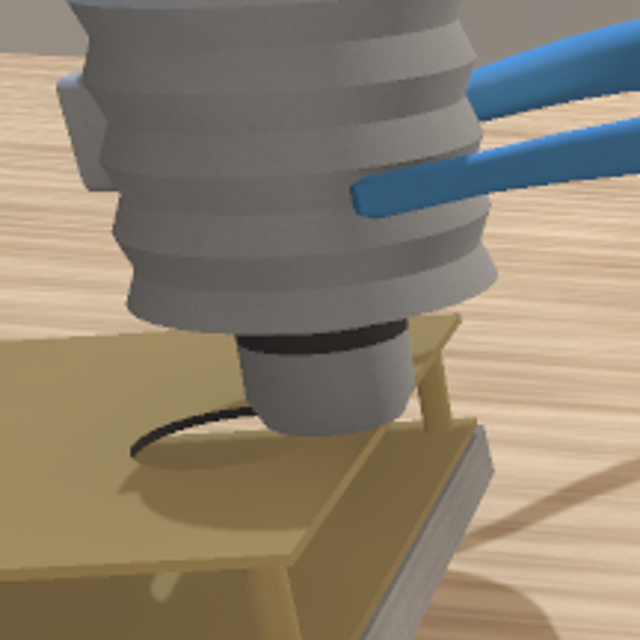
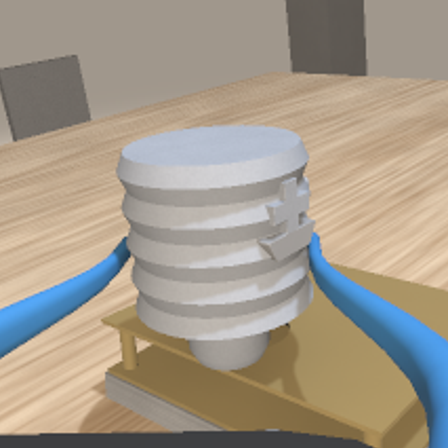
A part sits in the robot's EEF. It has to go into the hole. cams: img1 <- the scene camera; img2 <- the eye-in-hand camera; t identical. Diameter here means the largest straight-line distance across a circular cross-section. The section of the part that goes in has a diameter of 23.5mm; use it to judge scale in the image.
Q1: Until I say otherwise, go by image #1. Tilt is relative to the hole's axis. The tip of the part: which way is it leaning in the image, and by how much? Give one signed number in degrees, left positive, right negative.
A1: 2°
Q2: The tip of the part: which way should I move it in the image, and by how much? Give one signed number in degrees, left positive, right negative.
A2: -2°
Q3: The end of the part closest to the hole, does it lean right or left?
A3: It leans left.
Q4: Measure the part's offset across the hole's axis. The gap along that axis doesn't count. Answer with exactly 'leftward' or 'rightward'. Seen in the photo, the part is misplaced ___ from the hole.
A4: rightward
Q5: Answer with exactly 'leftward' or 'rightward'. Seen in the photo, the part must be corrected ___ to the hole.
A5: leftward
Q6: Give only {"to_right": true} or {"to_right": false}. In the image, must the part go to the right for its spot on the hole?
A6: {"to_right": false}
